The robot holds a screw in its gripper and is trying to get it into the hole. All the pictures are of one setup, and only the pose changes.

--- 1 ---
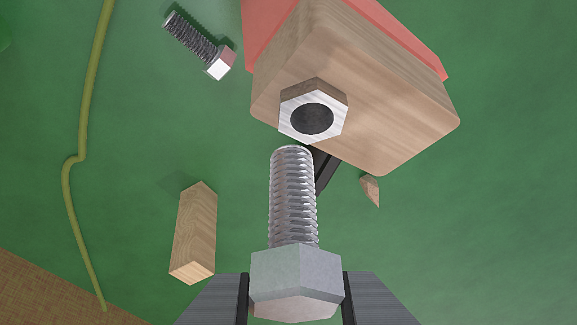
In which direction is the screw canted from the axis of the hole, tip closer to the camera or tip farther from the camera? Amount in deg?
0°
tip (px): [291, 157]
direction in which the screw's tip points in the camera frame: [-0.01, -0.77, 0.63]

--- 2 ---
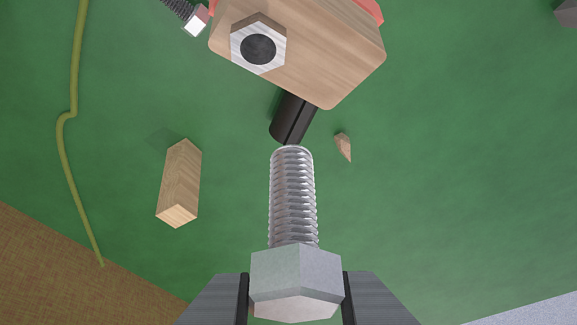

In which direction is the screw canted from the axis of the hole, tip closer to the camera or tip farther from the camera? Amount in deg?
farther, 3°
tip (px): [291, 157]
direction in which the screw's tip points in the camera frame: [-0.01, -0.77, 0.63]

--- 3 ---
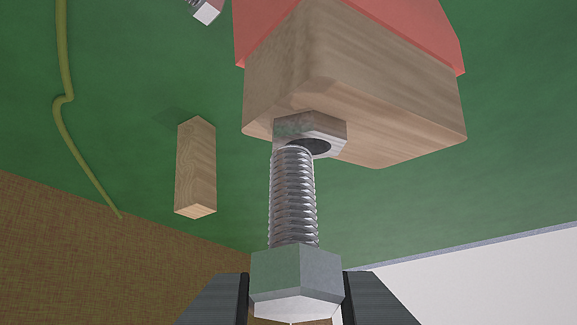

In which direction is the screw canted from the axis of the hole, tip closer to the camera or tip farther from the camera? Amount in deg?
farther, 20°
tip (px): [291, 157]
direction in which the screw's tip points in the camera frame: [-0.01, -0.77, 0.63]

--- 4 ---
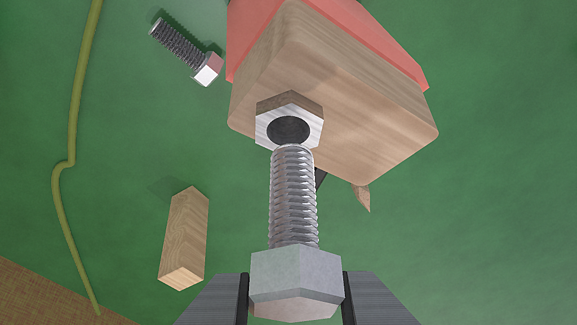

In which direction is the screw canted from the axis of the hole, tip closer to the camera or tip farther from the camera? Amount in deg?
closer, 1°
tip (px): [292, 156]
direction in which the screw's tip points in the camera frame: [0.00, -0.78, 0.62]

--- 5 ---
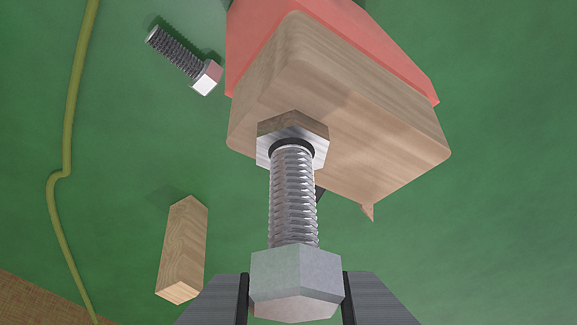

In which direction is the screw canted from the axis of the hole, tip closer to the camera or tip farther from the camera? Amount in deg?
0°
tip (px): [291, 157]
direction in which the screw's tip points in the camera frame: [-0.01, -0.77, 0.63]
